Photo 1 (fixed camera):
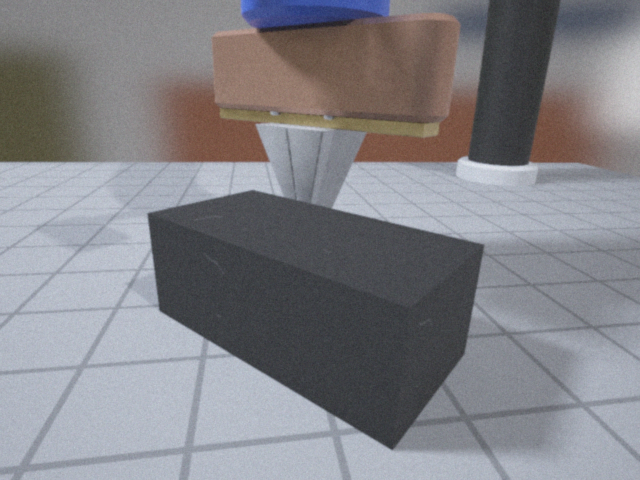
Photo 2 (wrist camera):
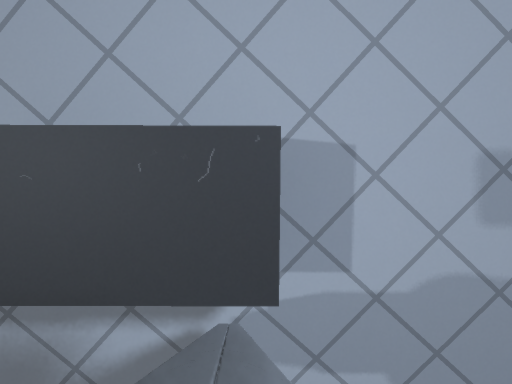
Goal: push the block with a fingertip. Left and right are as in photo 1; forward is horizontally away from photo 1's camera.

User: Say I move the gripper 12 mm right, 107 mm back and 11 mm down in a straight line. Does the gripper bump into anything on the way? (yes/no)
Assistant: yes
